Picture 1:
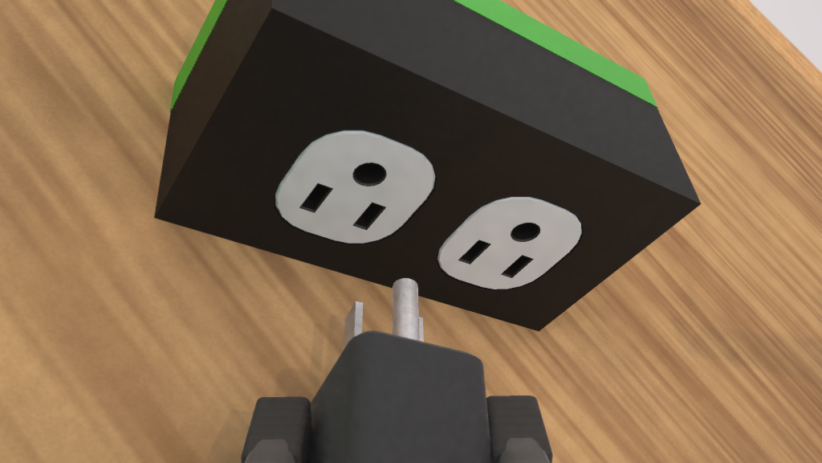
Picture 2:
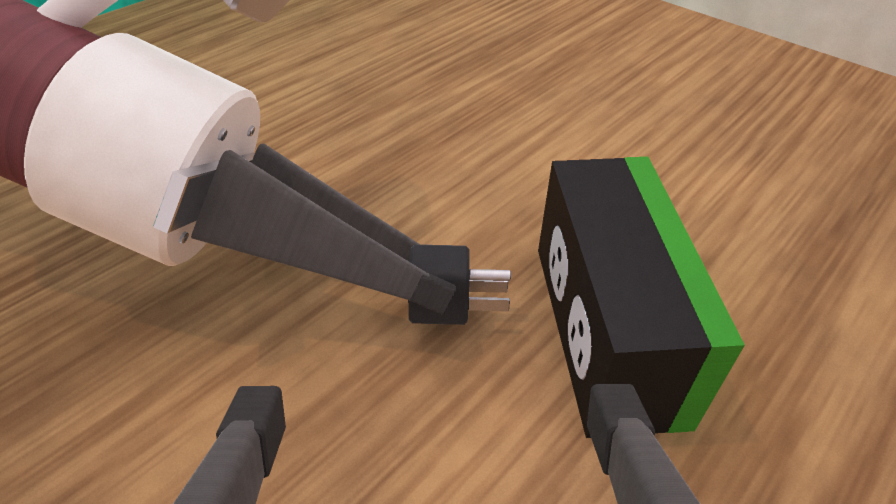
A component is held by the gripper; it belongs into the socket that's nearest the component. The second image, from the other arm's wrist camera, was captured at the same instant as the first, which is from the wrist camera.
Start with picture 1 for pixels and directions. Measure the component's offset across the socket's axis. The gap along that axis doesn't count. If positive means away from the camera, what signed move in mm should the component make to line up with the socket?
-7.7 mm

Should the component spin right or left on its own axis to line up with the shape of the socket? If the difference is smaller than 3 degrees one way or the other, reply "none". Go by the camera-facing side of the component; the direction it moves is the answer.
right

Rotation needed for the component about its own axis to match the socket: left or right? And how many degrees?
right, 9 degrees

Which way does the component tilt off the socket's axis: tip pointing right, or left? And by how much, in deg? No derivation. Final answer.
right, 5 degrees

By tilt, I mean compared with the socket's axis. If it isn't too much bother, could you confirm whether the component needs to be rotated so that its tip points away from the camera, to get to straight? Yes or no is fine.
No

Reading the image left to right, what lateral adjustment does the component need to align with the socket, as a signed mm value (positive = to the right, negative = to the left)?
-5.8 mm

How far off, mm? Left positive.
-5.8 mm
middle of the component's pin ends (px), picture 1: (393, 302)
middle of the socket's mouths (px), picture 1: (355, 192)
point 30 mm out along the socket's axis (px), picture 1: (363, 313)
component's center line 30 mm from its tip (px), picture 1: (393, 443)
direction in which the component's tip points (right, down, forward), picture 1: [-0.01, -0.73, 0.69]
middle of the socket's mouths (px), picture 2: (557, 263)
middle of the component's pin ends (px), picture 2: (509, 286)
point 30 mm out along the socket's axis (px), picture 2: (490, 267)
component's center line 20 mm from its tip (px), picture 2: (463, 285)
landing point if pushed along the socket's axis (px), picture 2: (560, 283)
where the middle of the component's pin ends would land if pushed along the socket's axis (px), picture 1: (384, 214)
